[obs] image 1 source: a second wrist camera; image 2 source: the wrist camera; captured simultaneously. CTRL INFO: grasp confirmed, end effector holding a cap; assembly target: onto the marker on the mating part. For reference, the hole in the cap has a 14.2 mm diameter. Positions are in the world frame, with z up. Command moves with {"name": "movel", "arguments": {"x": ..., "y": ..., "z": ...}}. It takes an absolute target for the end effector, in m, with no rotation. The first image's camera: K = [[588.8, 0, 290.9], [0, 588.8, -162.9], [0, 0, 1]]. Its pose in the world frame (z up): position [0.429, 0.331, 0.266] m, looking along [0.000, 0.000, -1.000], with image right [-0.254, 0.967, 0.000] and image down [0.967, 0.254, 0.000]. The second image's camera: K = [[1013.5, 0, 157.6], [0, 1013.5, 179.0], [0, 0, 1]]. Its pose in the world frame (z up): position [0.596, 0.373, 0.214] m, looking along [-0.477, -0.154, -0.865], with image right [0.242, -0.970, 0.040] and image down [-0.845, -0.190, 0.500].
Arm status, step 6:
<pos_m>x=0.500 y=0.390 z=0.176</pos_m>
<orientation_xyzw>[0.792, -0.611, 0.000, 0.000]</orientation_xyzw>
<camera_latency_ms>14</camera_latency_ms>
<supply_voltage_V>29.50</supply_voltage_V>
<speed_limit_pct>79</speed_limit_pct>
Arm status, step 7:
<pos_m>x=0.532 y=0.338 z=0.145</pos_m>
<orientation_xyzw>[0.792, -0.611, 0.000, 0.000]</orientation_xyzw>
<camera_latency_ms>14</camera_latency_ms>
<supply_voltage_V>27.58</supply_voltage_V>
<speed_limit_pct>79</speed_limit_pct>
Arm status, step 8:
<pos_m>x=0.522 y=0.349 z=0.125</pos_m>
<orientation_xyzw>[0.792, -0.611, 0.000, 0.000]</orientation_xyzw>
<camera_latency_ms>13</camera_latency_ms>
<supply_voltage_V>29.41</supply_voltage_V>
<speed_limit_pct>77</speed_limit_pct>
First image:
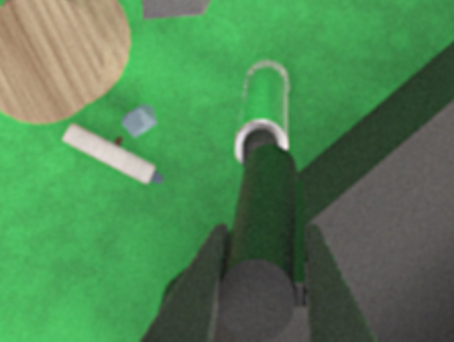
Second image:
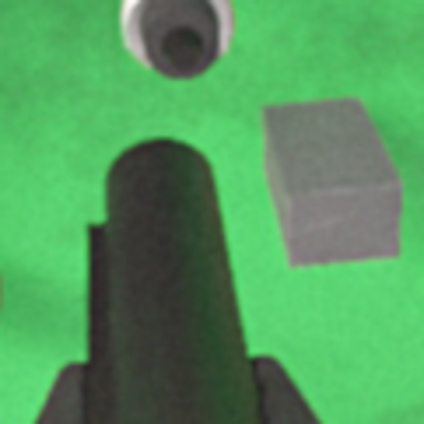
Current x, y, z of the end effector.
x=0.522 y=0.349 z=0.125
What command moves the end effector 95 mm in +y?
{"name": "movel", "arguments": {"x": 0.522, "y": 0.444, "z": 0.125}}
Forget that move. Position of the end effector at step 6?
x=0.500 y=0.390 z=0.176
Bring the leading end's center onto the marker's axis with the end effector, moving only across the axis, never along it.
{"name": "movel", "arguments": {"x": 0.533, "y": 0.347, "z": 0.125}}
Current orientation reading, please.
[0.792, -0.611, 0.000, 0.000]
